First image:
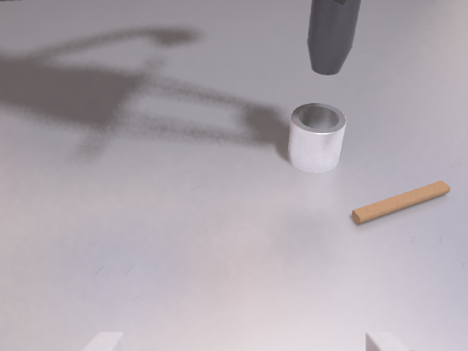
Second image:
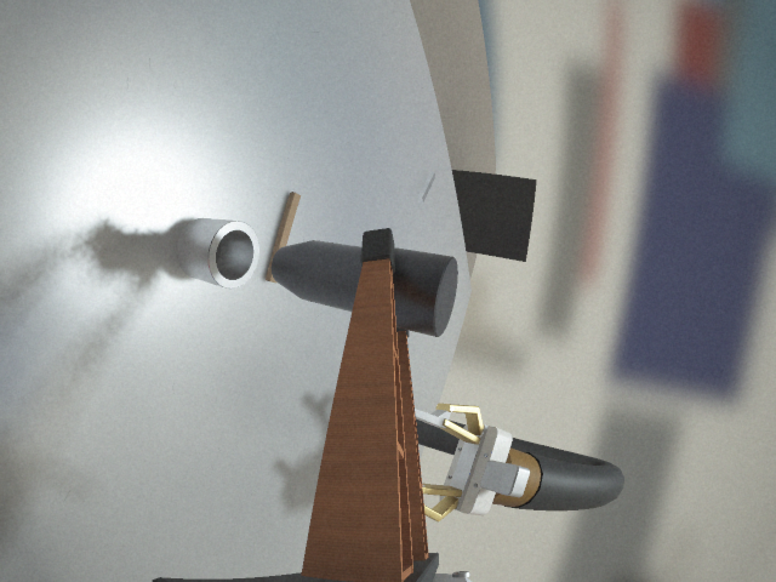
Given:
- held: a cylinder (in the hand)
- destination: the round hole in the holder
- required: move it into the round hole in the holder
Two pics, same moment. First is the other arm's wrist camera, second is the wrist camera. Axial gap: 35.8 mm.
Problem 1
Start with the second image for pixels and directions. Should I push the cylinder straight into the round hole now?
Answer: Yes. It's lined up and straight, so guide it straight in.

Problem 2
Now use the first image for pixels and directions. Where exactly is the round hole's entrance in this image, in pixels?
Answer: (318, 117)

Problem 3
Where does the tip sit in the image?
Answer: (325, 68)

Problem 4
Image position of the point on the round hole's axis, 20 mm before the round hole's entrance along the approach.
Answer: (322, 91)

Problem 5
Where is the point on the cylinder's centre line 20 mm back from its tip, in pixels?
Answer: (330, 36)

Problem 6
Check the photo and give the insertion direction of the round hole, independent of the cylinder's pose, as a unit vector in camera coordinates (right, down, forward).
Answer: [0.00, 0.75, 0.67]

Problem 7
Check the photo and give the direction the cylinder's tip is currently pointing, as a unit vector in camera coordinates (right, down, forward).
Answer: [0.00, 0.75, 0.66]

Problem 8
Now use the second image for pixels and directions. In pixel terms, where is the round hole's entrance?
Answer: (235, 255)

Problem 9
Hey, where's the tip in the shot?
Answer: (284, 265)

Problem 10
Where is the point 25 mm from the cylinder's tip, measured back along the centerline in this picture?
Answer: (328, 273)

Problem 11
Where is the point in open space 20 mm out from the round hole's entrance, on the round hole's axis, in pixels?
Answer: (261, 260)

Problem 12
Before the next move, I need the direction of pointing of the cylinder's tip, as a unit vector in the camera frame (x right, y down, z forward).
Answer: [-0.90, -0.19, 0.38]

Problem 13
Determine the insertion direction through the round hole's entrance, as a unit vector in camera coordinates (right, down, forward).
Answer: [-0.90, -0.19, 0.38]

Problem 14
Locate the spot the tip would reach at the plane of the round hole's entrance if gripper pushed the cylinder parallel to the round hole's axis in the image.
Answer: (235, 255)

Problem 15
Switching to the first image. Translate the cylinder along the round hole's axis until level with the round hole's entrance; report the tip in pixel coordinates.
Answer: (318, 117)

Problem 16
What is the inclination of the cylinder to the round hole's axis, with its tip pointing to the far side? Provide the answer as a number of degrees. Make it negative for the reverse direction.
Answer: 0
